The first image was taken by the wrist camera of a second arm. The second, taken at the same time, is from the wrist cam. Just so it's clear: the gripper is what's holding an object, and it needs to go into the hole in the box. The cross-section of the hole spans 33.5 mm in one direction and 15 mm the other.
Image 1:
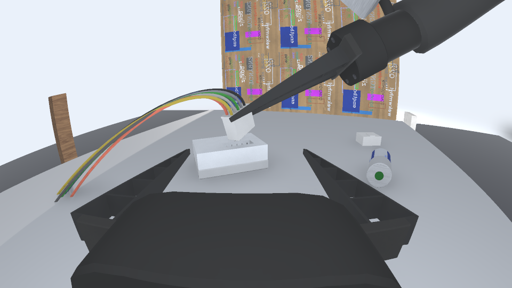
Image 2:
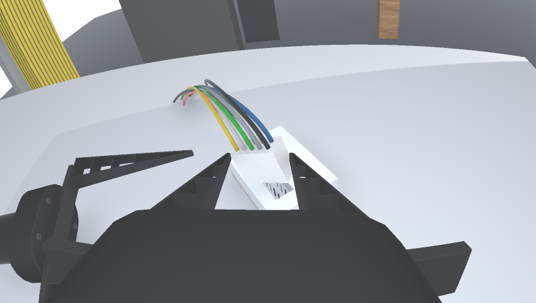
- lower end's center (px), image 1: [242, 132]
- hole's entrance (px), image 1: [237, 143]
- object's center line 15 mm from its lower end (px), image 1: [238, 120]
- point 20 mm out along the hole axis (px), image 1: [236, 125]
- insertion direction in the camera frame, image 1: [0.03, 0.95, 0.32]
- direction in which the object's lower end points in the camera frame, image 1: [0.21, 0.84, 0.50]
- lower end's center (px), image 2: [271, 175]
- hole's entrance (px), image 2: [272, 180]
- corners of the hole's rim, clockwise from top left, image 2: [253, 171], [269, 162], [293, 189], [276, 200]
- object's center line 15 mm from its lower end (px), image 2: [262, 160]
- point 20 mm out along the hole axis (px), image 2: [268, 162]
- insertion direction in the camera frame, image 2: [0.16, 0.69, 0.71]
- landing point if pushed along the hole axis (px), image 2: [273, 185]
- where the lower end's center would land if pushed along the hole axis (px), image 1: [242, 143]

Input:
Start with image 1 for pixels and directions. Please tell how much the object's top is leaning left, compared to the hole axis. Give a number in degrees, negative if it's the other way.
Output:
11

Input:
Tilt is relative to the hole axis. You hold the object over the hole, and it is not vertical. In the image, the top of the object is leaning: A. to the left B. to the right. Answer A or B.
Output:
A

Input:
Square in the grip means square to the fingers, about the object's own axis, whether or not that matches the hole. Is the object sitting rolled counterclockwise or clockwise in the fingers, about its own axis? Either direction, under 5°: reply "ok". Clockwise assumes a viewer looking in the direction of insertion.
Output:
clockwise

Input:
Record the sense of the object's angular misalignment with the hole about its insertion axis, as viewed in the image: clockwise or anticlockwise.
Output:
anticlockwise

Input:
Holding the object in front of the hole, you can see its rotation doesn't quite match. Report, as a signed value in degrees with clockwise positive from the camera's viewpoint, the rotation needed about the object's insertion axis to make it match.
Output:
+38 degrees

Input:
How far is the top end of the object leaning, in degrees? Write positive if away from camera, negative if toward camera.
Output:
-12°

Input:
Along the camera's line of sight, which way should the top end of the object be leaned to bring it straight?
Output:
Away from the camera

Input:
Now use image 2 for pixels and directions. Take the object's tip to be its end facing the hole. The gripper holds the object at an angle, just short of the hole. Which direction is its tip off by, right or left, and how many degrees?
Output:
Right, 13 degrees

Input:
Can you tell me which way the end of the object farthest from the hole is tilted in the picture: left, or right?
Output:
Left
